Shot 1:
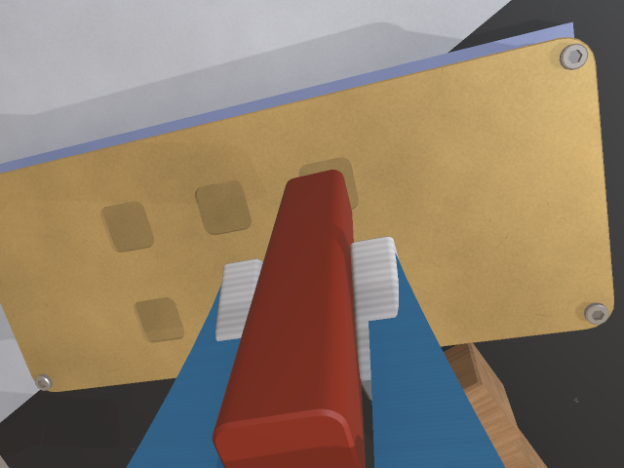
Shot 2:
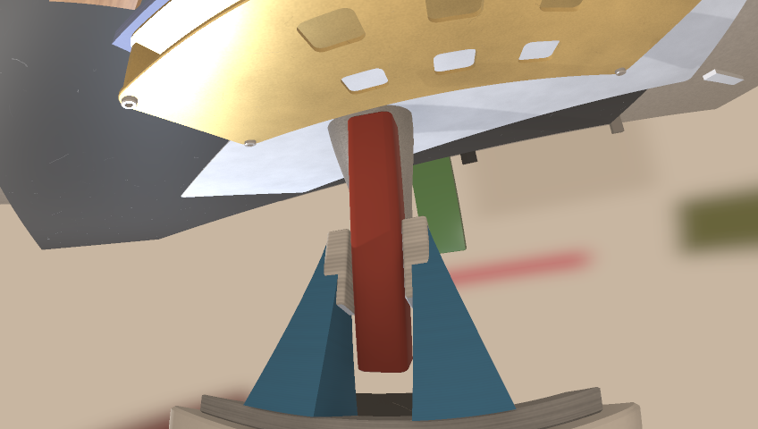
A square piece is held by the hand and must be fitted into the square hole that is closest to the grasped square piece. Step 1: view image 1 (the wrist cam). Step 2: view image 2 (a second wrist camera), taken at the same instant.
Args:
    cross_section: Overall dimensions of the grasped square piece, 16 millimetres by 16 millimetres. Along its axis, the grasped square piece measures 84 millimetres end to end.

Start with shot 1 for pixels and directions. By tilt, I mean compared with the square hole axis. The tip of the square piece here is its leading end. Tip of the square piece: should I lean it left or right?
Right.
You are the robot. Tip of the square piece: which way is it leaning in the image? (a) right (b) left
b
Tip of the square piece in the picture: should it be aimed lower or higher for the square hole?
lower
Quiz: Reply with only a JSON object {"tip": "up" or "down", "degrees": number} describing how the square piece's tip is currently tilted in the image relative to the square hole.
{"tip": "up", "degrees": 8}
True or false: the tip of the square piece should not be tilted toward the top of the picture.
True
